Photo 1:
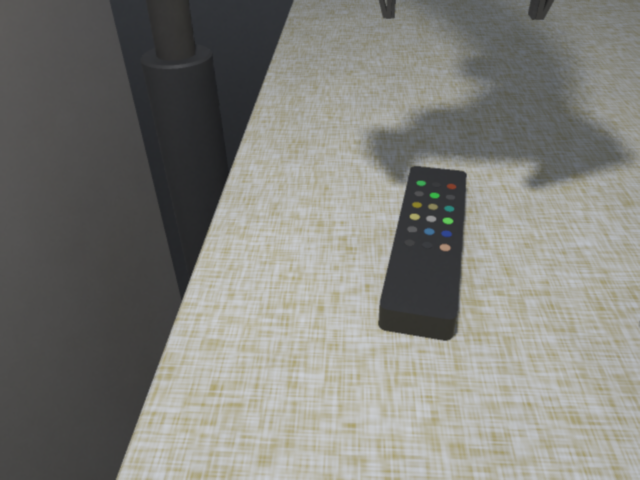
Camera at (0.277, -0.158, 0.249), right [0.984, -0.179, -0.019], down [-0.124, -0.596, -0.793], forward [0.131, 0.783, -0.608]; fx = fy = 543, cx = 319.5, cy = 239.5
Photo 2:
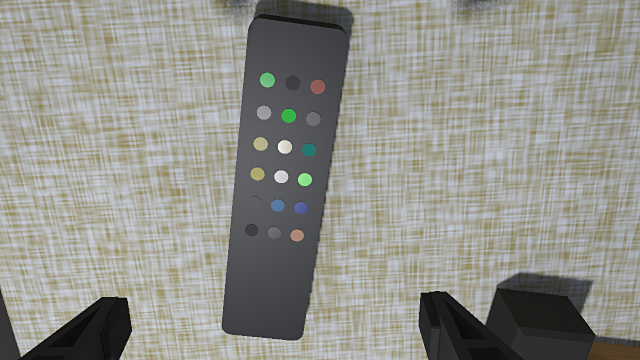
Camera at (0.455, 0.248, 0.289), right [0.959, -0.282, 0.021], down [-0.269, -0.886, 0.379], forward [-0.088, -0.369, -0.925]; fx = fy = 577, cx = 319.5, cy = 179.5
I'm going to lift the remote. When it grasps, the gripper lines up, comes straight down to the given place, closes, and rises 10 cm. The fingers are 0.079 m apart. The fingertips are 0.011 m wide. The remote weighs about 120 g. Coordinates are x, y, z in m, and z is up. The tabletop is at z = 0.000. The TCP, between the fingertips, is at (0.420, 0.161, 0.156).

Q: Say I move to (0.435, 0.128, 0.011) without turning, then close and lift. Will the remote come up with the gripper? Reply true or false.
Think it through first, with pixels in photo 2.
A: Open fingertips: (261, 192) and (411, 190)
Their height above the table: 0.011 m
Way in: a finger hits the remote at (258, 188).
Answer: false

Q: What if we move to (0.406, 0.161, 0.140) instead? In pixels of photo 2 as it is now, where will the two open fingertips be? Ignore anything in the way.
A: (104, 292) and (367, 288)

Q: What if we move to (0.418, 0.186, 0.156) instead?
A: (85, 237) and (392, 232)
